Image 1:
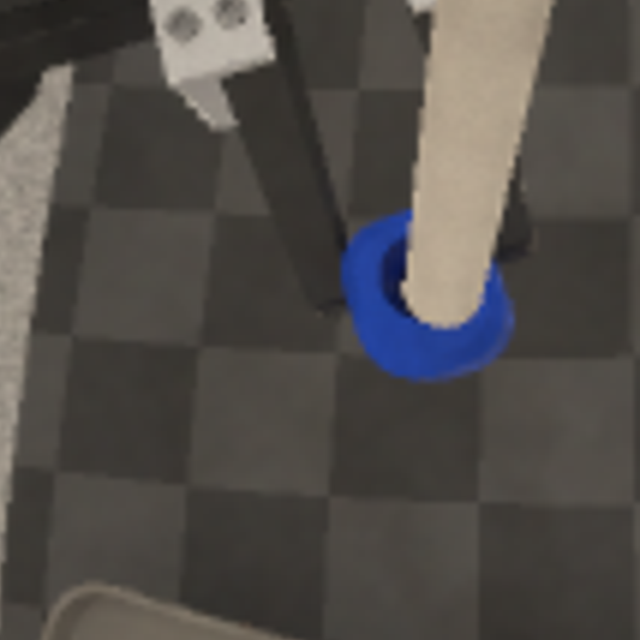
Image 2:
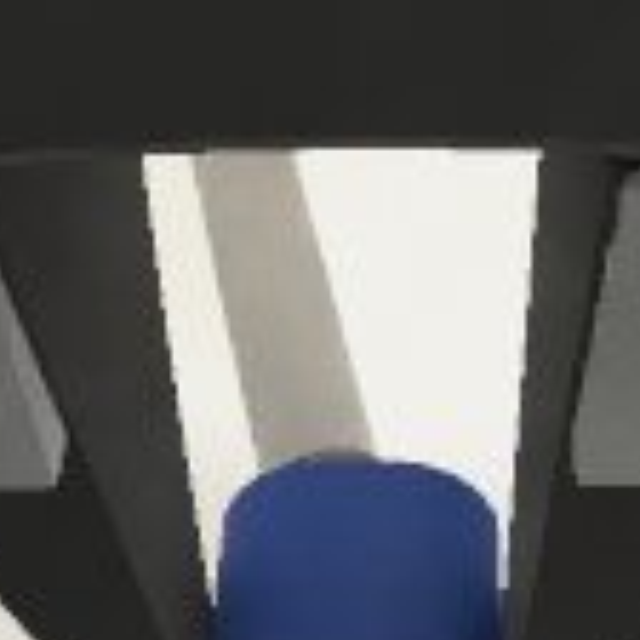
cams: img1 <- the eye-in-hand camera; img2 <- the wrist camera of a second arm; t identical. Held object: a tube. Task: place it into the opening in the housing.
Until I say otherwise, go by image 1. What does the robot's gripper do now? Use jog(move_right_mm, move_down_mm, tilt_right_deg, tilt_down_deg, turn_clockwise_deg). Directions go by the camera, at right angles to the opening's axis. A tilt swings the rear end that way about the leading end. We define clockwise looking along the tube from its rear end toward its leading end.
jog(-4.0, -2.8, -9, 17, 0)
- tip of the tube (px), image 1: [443, 291]
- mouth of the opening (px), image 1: [422, 275]
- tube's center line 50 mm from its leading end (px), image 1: [473, 113]
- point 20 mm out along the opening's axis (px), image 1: [401, 260]
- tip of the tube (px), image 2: [322, 481]
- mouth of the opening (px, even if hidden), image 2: [350, 525]
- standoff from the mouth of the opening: 8.4 mm
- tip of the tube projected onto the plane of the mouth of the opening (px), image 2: [317, 557]
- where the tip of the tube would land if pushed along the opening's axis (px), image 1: [450, 296]
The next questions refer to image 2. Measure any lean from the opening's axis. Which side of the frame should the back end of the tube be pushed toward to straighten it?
Right
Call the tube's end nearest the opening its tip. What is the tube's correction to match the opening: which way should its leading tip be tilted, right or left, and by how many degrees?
Left, 16 degrees
